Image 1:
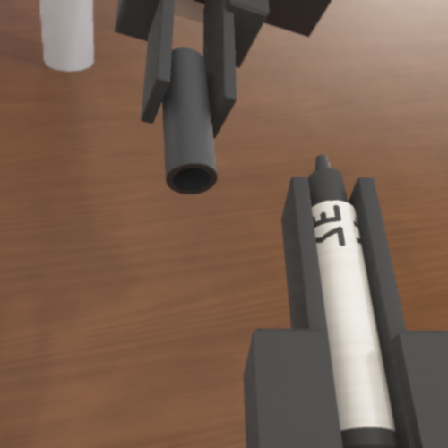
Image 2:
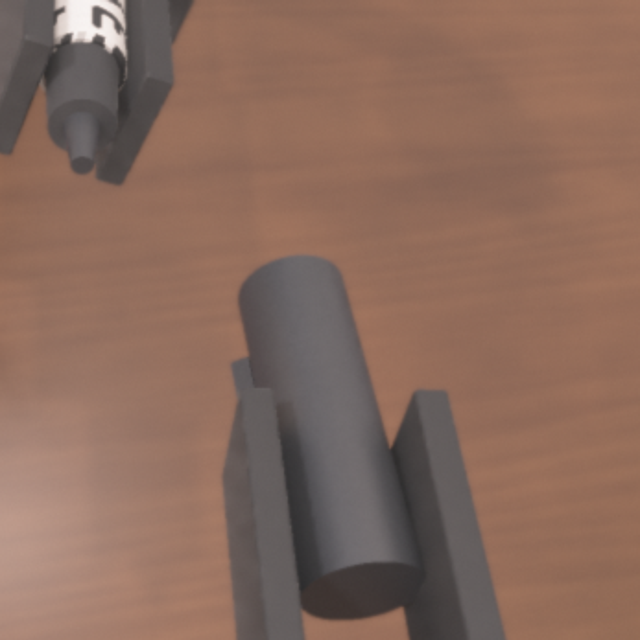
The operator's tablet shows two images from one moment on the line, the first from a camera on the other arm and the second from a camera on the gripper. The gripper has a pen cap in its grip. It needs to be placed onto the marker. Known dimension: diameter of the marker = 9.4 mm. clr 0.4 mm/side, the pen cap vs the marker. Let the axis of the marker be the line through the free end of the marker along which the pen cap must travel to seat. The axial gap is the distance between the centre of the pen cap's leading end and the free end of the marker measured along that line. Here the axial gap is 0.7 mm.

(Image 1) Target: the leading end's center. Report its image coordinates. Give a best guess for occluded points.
(191, 179)
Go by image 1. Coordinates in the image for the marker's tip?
(321, 158)
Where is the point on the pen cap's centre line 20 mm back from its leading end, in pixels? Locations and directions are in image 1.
(187, 125)
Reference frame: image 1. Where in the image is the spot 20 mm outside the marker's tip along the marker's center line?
(313, 102)
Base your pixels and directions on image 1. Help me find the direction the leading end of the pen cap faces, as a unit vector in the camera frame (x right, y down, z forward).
[0.07, 0.84, -0.55]
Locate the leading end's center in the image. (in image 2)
(289, 290)
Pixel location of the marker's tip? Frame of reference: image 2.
(82, 165)
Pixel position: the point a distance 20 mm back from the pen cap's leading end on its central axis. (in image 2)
(318, 411)
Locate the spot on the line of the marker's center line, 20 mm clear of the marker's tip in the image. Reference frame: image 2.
(83, 290)
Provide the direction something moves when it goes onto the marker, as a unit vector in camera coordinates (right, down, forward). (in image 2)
[0.00, -0.82, 0.57]
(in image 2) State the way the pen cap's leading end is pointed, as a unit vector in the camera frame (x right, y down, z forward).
[-0.08, -0.83, 0.56]
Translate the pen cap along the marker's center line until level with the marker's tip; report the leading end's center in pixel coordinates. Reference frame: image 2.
(289, 286)
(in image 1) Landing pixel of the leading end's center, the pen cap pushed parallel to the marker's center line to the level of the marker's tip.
(191, 181)
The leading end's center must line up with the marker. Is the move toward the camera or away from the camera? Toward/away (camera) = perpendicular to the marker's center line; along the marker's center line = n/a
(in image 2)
Toward
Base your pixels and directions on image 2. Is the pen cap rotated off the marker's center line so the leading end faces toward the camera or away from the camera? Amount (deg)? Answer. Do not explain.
1° toward
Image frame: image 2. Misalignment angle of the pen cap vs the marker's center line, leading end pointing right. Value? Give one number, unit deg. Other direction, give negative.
-4
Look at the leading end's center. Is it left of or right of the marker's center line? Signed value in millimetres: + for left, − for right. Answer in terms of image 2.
-24
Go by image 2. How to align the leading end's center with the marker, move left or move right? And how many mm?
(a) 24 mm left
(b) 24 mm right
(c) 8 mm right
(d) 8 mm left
a
